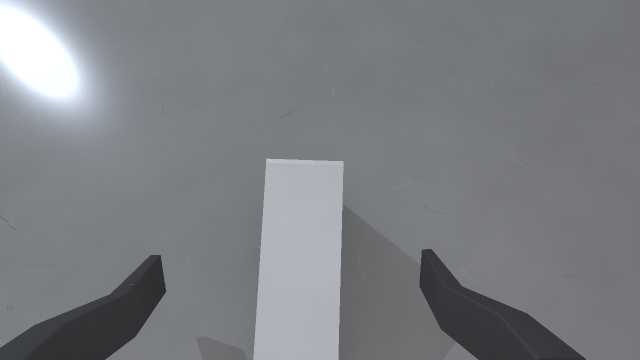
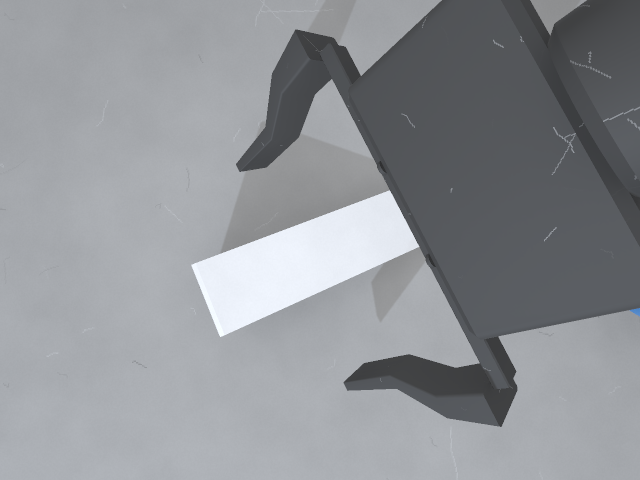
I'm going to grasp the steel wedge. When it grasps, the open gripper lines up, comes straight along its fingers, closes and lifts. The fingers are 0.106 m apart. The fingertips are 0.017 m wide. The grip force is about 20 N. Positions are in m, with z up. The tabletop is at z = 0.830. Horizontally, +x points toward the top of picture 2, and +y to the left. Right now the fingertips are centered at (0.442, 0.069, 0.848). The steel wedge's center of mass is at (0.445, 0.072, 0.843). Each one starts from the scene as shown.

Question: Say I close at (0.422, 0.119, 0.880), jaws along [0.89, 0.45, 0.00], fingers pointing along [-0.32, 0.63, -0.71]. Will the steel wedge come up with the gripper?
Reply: No

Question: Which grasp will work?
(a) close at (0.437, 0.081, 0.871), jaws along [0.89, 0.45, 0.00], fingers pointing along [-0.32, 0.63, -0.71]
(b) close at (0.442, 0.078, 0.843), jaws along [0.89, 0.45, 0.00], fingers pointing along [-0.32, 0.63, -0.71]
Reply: (b)

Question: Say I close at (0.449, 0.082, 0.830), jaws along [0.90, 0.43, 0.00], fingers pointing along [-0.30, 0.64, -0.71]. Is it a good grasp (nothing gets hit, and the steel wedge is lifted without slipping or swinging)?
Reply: No
